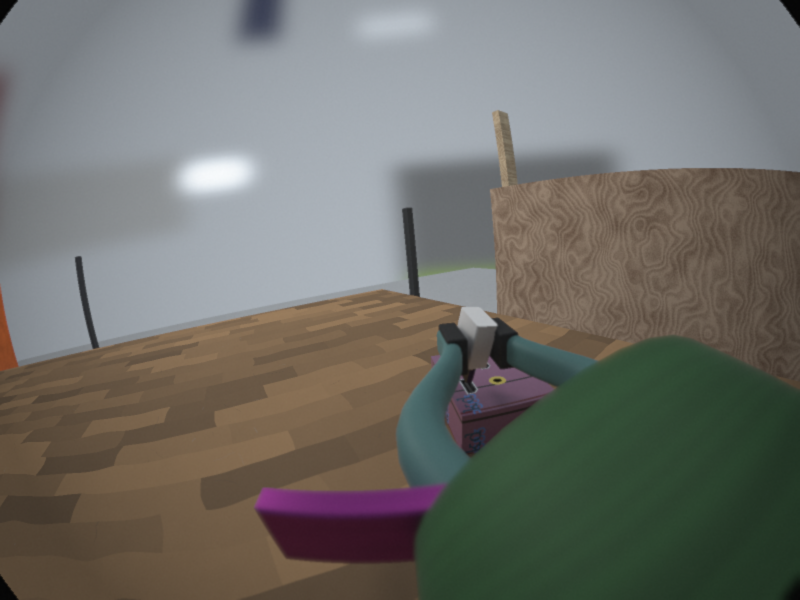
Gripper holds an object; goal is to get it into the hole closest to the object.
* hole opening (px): (468, 385)
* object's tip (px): (464, 373)
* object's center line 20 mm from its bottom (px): (474, 337)
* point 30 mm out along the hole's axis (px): (467, 327)
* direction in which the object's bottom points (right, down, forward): [-0.09, 0.91, 0.40]
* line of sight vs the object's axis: 55°
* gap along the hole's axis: 0.009 m
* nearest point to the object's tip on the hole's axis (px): (468, 369)
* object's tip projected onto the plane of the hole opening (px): (464, 389)
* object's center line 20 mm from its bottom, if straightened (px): (463, 333)

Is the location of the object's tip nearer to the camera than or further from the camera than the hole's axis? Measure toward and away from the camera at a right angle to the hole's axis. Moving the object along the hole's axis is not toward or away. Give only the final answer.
nearer

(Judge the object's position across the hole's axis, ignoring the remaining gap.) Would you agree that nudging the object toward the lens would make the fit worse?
Yes

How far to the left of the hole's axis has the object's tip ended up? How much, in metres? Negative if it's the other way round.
+0.002

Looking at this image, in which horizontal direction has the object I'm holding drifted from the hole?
To the left.

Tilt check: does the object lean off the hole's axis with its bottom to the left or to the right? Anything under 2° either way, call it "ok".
left

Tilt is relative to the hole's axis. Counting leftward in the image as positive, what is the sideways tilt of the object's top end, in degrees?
-13°

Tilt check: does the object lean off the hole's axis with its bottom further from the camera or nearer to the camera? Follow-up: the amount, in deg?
9° further

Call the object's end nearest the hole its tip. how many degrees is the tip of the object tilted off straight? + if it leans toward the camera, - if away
-9°
